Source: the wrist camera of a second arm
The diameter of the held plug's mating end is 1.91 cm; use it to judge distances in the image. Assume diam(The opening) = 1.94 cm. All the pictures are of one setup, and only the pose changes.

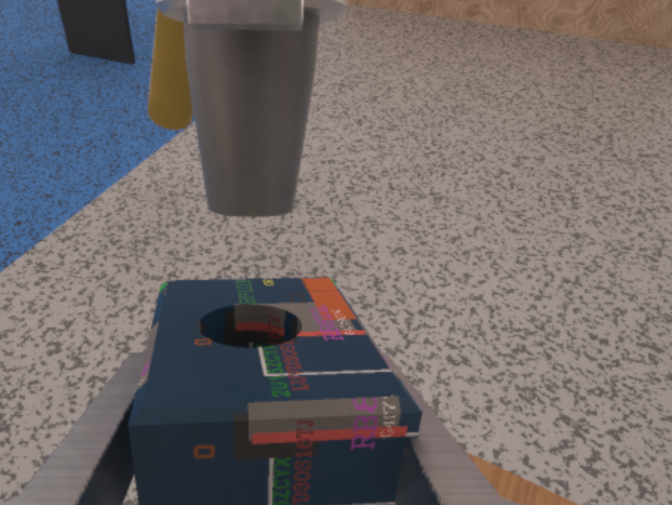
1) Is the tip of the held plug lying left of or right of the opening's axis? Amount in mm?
0.0 mm

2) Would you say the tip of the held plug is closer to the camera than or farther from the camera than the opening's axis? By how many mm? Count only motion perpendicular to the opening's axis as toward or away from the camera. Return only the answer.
0.0 mm

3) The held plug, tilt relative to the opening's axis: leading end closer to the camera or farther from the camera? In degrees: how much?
0.0°

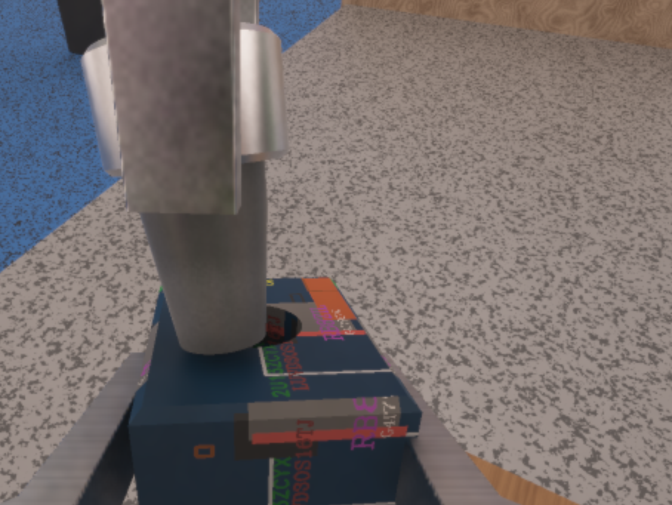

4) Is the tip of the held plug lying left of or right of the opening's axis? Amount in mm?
Left, 4.8 mm

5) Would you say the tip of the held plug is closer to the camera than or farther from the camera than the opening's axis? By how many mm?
Closer, 10.3 mm

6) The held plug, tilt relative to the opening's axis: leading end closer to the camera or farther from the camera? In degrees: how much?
Closer, 5.6°

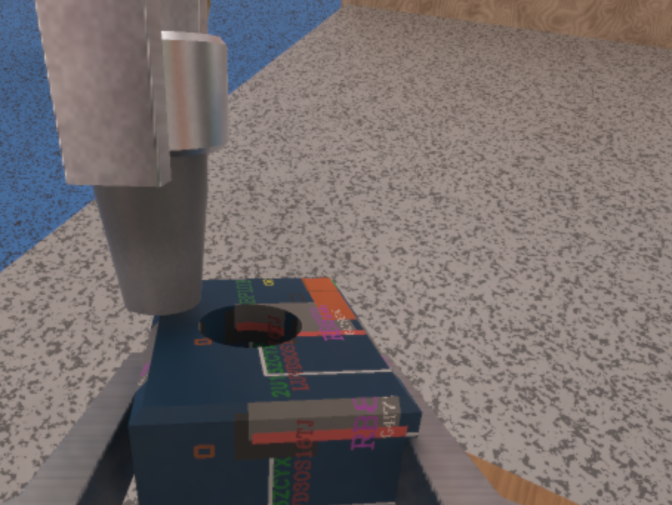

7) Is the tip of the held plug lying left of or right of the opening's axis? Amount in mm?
Left, 16.1 mm

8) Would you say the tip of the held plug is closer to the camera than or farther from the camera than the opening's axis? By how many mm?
Farther, 4.8 mm

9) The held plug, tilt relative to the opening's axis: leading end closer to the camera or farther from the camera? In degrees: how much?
Farther, 0.9°

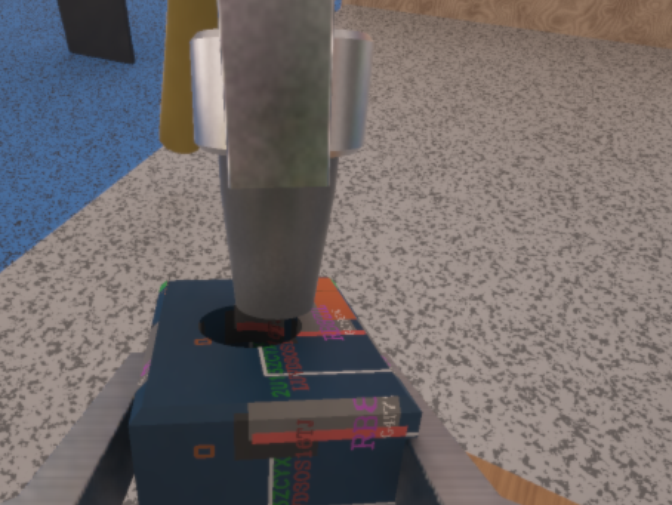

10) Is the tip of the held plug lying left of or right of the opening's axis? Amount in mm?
Right, 4.4 mm

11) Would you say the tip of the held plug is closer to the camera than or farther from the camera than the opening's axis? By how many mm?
Farther, 1.0 mm

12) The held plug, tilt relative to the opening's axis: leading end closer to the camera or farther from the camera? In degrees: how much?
Farther, 1.0°
